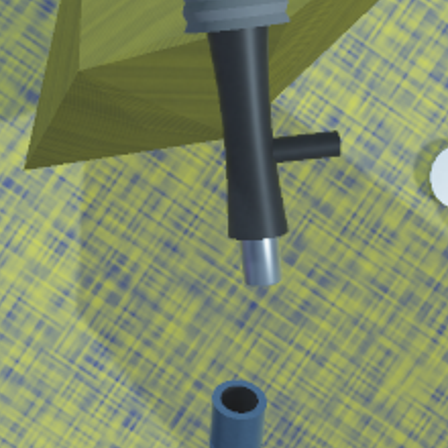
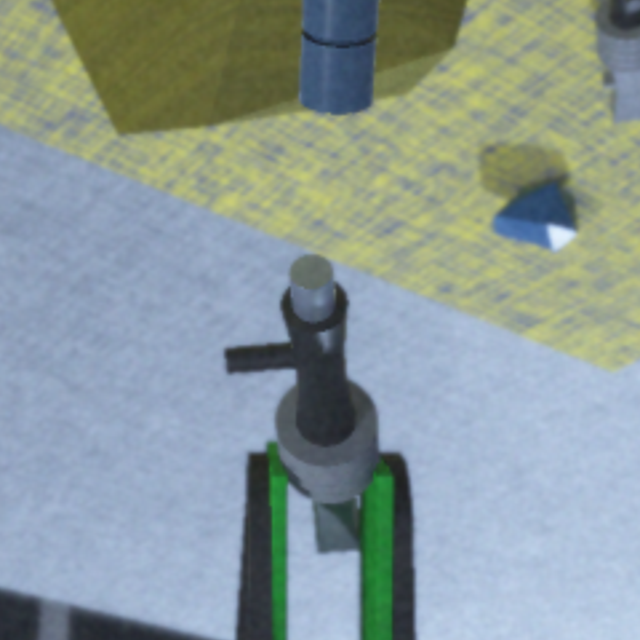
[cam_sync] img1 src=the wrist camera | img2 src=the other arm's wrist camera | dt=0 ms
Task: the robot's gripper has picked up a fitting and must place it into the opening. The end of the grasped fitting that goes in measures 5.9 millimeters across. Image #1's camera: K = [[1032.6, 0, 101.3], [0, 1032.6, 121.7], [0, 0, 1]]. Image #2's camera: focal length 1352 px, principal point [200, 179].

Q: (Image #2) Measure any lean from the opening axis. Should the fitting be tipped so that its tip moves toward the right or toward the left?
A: Its tip should move toward the right.

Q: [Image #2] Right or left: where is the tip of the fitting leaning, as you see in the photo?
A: left

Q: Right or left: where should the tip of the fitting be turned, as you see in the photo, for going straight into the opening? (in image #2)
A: right

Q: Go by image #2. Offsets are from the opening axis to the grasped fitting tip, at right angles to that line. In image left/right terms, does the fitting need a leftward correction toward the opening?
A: No

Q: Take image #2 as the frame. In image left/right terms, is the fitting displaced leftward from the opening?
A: Yes

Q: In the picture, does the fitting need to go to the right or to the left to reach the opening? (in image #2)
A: It needs to go to the right.

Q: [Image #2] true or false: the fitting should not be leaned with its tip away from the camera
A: false

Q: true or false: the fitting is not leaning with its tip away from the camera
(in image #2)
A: true
